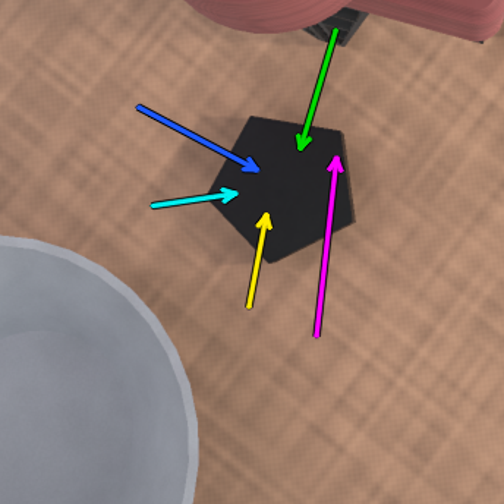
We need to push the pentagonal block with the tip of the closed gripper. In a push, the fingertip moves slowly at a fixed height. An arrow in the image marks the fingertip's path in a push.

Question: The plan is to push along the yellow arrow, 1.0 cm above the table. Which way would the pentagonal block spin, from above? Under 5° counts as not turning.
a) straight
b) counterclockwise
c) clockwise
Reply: a
